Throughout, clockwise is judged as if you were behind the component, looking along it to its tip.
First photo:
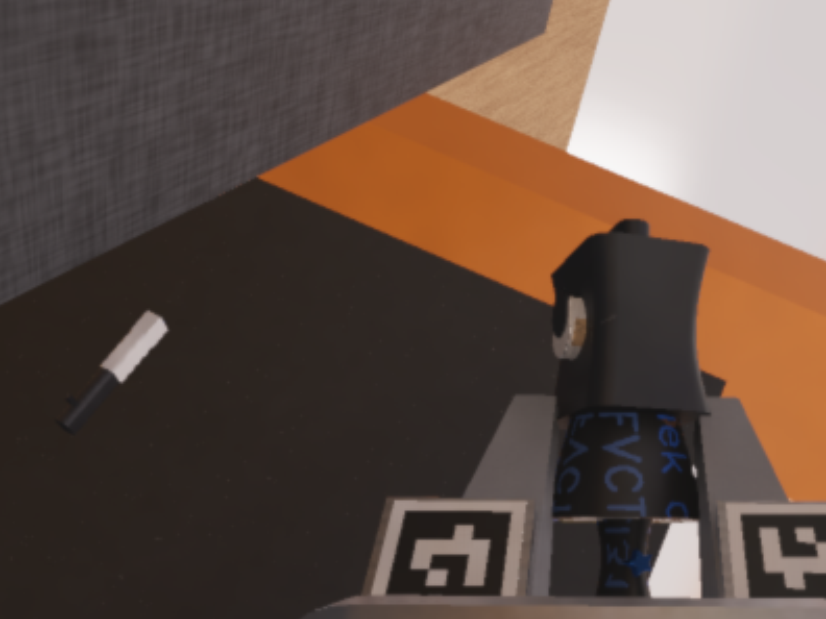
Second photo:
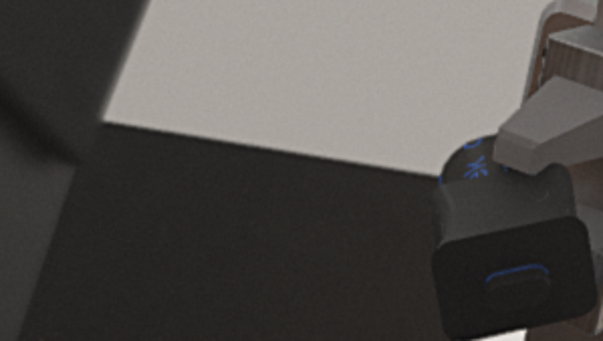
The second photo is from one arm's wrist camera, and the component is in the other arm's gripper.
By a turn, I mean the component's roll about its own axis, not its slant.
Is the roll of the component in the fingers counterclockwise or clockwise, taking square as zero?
Clockwise
